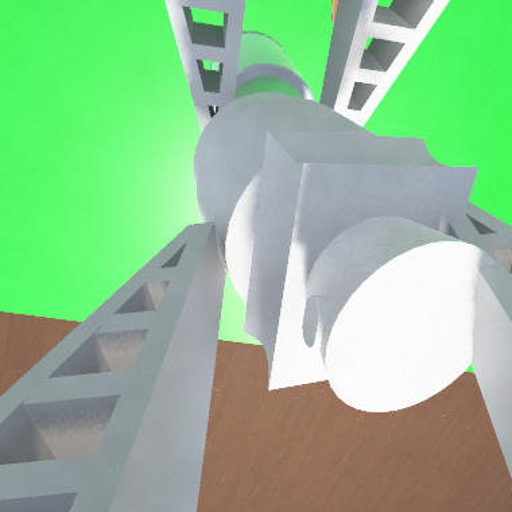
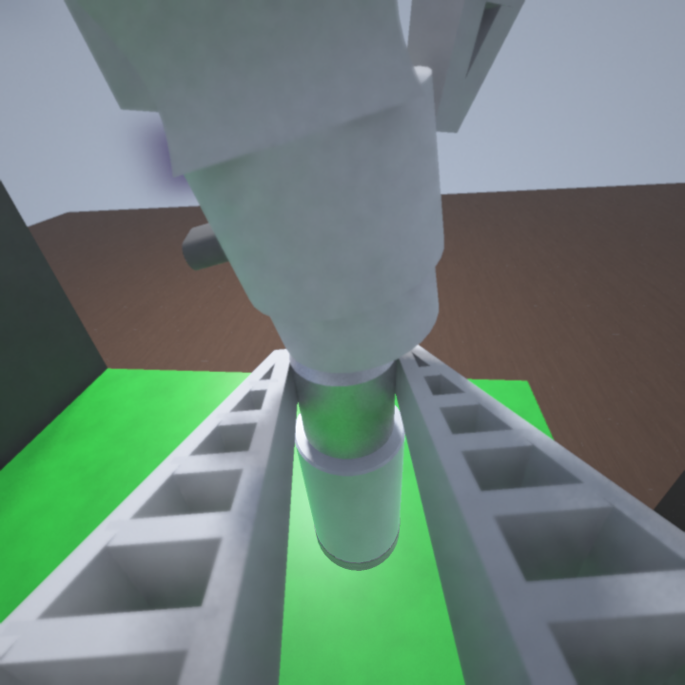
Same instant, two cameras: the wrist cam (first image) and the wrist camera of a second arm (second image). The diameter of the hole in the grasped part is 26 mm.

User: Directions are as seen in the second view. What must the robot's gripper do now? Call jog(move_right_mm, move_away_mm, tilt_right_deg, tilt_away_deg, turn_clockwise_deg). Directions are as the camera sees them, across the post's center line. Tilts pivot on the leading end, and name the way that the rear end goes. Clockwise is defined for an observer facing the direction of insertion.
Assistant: jog(-4.0, -1.2, 11, 5, 0)
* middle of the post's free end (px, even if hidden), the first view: [278, 151]
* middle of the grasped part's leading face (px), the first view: [264, 163]
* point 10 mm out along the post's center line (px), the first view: [283, 167]
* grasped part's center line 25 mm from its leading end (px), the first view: [302, 204]
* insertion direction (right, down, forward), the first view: [-0.20, -0.49, 0.85]
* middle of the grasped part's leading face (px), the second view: [357, 315]
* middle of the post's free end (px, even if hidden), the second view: [341, 342]
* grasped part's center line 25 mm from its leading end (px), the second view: [325, 205]
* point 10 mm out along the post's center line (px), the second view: [338, 304]
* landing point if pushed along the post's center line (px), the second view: [358, 338]
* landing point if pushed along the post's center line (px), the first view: [262, 153]
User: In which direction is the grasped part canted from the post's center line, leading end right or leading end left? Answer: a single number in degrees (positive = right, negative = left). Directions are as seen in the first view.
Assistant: -11.8
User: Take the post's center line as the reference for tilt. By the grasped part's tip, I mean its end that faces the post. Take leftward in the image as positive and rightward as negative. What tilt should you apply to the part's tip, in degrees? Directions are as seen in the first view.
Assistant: -11.8°
